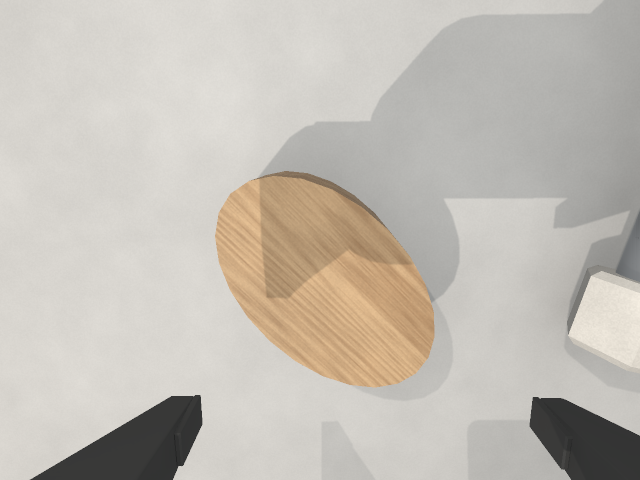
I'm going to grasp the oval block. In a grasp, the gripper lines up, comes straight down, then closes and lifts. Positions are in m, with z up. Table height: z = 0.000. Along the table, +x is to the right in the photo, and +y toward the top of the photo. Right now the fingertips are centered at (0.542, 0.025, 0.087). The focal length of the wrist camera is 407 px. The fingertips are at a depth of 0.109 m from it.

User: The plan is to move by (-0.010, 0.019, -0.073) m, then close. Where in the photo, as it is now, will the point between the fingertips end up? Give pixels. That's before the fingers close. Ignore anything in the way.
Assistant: (326, 267)

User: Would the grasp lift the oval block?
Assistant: Yes

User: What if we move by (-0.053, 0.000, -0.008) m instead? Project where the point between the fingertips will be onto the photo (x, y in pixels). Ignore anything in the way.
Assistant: (180, 390)

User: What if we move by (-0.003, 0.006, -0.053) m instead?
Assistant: (346, 314)
